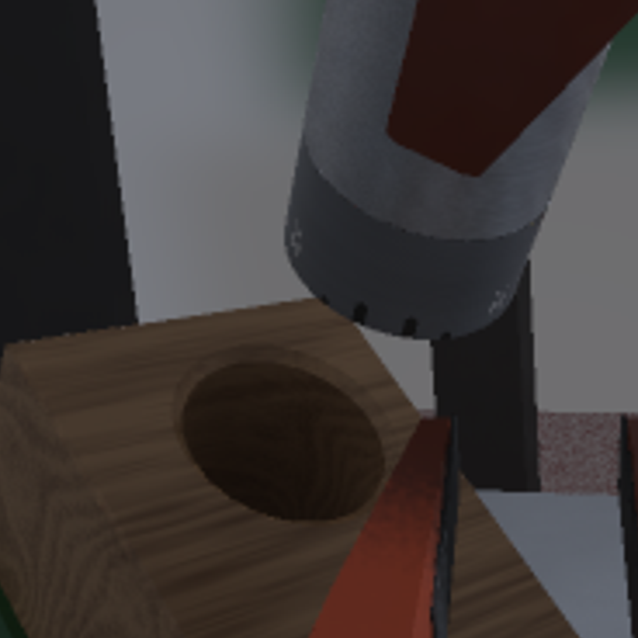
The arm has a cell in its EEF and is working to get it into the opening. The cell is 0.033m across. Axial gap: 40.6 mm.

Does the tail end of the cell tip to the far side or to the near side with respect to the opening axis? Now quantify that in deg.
near side, 6°

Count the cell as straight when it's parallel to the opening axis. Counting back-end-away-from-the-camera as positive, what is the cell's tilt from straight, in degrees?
-6 degrees

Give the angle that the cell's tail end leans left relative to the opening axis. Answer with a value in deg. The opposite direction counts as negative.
8

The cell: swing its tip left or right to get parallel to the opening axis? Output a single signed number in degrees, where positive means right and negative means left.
-8
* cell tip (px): [402, 254]
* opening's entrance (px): [290, 430]
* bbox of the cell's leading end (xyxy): [284, 174, 516, 341]
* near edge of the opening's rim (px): [255, 501]
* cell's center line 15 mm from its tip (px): [426, 170]
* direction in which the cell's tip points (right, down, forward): [-0.29, 0.60, 0.75]
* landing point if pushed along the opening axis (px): [311, 438]
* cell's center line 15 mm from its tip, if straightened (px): [444, 171]
